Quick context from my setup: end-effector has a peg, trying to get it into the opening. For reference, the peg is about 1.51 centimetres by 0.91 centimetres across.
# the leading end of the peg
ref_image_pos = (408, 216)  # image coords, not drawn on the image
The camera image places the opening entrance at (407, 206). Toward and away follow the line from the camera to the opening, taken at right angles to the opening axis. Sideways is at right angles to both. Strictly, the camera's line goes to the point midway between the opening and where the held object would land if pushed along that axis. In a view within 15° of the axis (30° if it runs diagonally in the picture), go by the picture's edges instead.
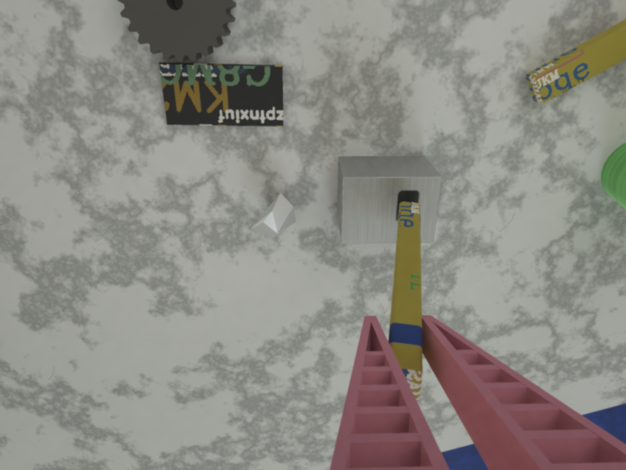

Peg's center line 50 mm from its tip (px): (406, 280)
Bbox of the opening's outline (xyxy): [395, 190, 419, 221]
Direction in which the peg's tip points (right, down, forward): [0.19, -0.49, 0.85]
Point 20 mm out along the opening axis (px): (417, 224)
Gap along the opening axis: 10 mm
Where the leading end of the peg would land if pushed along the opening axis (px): (404, 207)

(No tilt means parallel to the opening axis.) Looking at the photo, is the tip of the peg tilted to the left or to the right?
To the right.

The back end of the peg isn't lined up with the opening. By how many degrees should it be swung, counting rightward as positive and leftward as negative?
+12.5°

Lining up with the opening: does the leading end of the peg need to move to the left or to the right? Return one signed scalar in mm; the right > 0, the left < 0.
2

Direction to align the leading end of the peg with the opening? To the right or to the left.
Right
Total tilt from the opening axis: 12.9°
